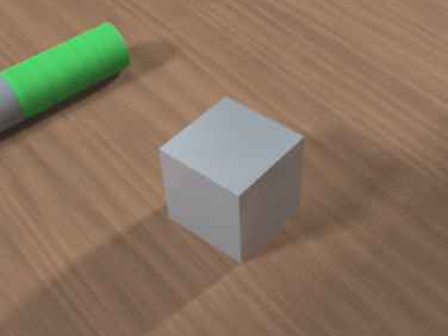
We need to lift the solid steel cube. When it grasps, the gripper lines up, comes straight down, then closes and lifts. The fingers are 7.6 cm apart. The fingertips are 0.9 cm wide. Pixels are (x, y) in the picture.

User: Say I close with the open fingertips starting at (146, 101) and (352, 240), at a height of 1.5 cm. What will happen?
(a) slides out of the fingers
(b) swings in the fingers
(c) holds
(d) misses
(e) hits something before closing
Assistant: c
